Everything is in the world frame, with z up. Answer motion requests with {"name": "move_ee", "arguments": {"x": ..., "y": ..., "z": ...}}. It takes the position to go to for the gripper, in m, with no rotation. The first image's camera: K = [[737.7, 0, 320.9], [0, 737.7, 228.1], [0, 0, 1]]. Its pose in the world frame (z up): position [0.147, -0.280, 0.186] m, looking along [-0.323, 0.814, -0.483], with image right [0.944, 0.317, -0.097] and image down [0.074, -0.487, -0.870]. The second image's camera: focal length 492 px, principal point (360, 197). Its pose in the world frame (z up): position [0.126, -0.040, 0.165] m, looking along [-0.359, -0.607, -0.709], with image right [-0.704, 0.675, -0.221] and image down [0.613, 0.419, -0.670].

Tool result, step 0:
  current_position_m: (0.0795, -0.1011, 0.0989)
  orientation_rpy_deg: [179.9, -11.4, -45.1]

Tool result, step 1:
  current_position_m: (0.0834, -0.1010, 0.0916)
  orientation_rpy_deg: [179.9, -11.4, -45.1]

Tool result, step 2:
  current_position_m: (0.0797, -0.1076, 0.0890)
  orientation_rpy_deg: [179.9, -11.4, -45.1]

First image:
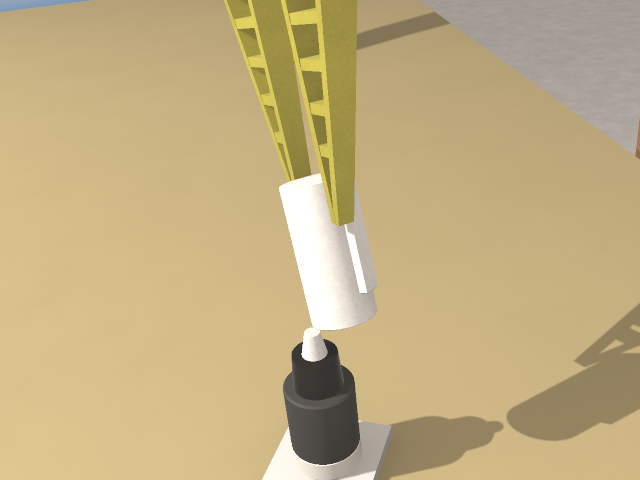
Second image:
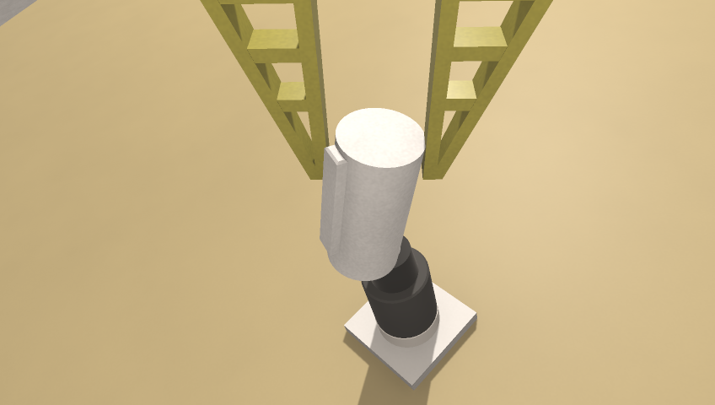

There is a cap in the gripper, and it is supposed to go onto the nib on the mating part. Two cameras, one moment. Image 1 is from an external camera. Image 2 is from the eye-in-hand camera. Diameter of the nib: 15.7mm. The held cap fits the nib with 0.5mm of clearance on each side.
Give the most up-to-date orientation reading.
[179.9, -11.4, -45.1]
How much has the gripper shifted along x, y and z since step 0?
(0.0002, -0.0065, -0.0099)
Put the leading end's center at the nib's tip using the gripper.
{"name": "move_ee", "arguments": {"x": 0.0700, "y": -0.1104, "z": 0.0843}}
